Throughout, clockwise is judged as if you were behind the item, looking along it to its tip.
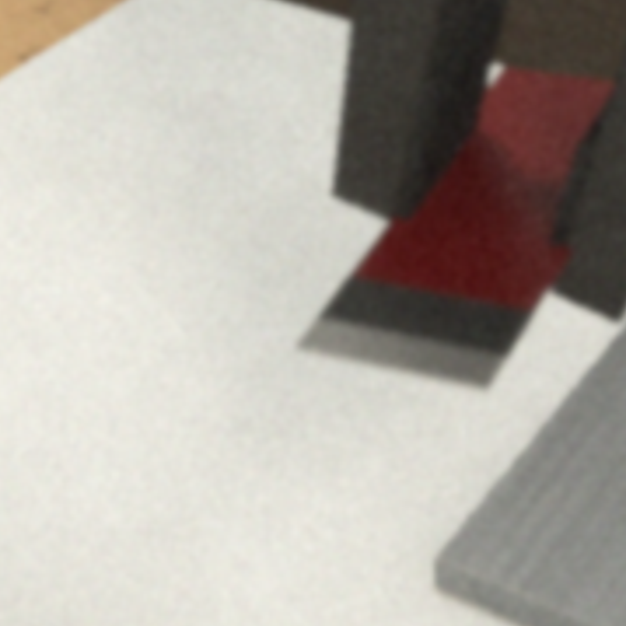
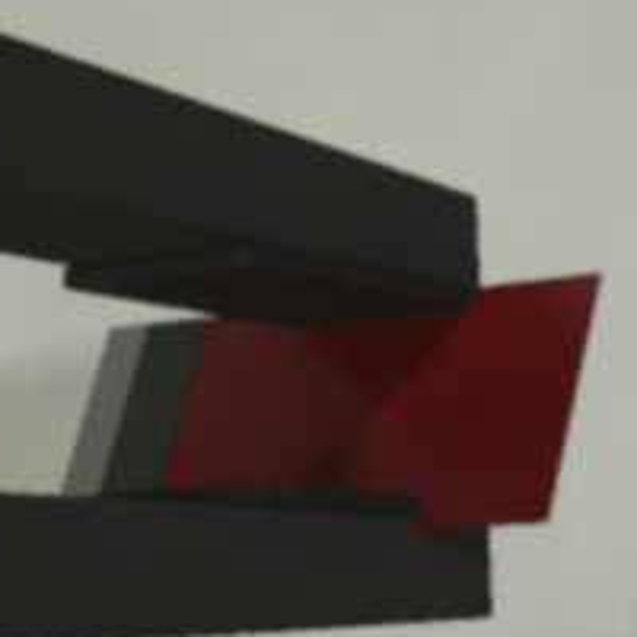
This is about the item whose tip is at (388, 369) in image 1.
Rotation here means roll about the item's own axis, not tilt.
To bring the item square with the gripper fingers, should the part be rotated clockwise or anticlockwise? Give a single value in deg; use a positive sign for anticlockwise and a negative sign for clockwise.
18
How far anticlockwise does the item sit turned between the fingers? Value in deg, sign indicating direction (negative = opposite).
-18
